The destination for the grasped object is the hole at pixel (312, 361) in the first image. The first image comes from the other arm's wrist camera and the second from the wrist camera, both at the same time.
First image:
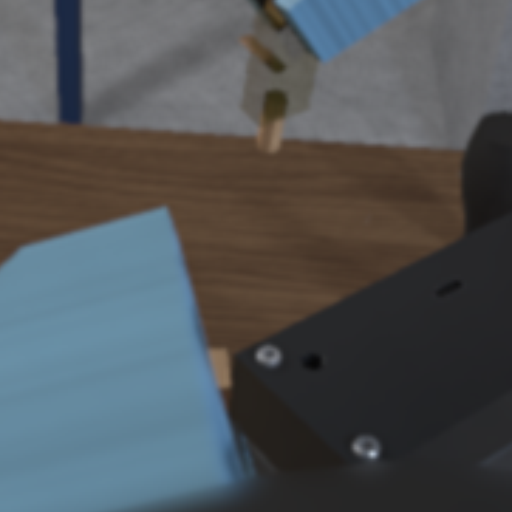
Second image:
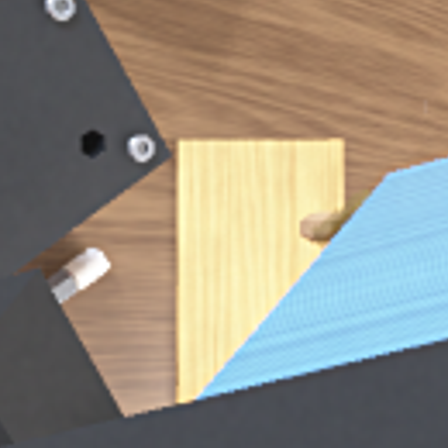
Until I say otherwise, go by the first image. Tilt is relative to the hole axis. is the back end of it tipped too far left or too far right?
right
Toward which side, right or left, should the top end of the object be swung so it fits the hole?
left
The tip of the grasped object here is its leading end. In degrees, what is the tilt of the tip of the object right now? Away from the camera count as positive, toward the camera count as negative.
+3°
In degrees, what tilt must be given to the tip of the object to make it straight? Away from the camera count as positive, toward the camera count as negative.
-3°
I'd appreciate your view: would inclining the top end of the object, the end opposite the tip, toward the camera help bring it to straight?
No
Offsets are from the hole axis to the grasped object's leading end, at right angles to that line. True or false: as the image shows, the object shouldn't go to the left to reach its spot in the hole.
True
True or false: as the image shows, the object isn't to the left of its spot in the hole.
False
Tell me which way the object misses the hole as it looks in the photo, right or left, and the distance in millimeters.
Left, 15 millimeters
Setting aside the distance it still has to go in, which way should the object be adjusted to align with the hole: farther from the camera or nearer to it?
Nearer
